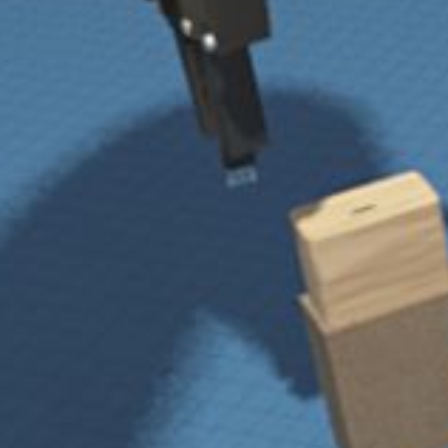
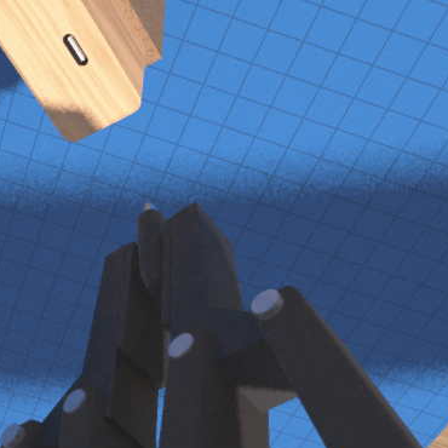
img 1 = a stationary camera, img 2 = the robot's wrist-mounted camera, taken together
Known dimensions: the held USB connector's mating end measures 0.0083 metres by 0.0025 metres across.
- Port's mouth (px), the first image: [363, 209]
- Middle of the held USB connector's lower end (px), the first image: [241, 182]
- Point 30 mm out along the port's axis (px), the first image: [346, 131]
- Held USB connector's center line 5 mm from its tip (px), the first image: [240, 169]
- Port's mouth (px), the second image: [75, 50]
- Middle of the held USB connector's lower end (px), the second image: [156, 215]
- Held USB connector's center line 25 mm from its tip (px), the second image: [162, 265]
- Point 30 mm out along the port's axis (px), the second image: [59, 103]
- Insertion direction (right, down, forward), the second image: [0.12, -0.57, 0.81]
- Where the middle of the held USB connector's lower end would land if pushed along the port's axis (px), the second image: [159, 164]
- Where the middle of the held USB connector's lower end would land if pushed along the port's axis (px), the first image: [257, 247]

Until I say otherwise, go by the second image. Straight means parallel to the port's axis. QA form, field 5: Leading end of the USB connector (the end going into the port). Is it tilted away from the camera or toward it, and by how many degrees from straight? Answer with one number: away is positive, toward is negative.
9°

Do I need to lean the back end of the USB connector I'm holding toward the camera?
No.

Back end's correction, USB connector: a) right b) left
b

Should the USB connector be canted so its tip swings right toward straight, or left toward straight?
Right

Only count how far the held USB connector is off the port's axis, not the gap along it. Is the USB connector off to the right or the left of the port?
It's off to the right.

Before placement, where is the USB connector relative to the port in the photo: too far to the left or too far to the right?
It's too far to the right.

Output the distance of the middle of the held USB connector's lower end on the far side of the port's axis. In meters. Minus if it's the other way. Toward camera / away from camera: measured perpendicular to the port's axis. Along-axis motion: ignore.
0.027

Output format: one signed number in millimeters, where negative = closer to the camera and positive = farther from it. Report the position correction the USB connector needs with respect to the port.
-27

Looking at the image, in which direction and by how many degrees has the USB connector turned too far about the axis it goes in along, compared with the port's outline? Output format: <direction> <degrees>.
counterclockwise 8

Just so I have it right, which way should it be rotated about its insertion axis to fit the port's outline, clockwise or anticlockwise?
Clockwise

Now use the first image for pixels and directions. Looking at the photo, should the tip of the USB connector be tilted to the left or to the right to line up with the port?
To the right.

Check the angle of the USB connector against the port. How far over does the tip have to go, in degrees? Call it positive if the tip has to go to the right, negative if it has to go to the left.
+7°
